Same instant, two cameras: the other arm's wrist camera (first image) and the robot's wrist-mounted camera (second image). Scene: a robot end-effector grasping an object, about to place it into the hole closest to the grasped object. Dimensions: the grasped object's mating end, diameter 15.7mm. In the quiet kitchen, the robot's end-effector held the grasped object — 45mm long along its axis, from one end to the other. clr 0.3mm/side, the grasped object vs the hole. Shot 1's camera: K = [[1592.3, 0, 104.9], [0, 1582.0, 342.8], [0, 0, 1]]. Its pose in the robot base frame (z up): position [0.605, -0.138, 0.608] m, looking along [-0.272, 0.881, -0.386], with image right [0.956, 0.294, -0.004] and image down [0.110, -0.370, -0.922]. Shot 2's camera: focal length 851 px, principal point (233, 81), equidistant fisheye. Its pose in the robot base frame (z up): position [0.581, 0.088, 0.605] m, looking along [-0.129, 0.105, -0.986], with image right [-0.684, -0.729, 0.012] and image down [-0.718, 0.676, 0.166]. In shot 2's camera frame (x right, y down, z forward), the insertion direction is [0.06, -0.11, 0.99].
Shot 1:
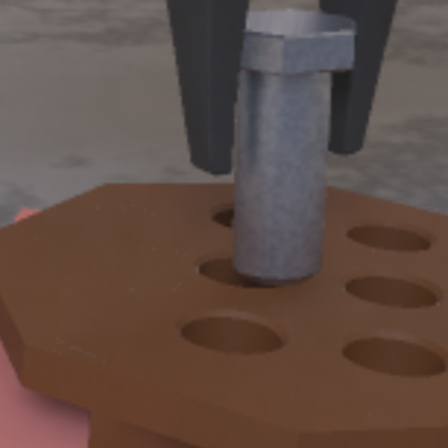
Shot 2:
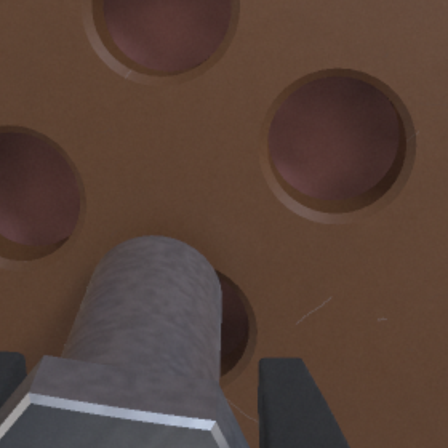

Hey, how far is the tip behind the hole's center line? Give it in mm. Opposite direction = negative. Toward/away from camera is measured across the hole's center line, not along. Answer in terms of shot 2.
-4.3

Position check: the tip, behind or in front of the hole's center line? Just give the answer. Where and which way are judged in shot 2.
In front

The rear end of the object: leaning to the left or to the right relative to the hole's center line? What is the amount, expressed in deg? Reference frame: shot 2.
4 degrees right

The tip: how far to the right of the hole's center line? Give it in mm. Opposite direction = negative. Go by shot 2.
-4.5

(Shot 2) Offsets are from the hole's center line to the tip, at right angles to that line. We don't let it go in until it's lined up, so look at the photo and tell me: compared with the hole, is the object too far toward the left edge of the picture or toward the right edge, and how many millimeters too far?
Toward the left edge, 4.5 mm

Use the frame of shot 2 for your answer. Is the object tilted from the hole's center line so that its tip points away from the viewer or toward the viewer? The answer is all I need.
Toward
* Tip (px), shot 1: (276, 274)
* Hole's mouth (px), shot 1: (244, 269)
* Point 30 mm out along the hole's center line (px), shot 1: (265, 105)
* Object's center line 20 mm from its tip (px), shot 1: (281, 164)
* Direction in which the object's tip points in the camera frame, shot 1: [0.00, 0.93, 0.37]
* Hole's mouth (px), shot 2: (182, 331)
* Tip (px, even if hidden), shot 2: (156, 290)
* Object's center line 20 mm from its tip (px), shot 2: (140, 372)
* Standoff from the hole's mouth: 0.7 mm
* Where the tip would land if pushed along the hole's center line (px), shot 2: (157, 288)
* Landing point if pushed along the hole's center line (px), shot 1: (276, 278)
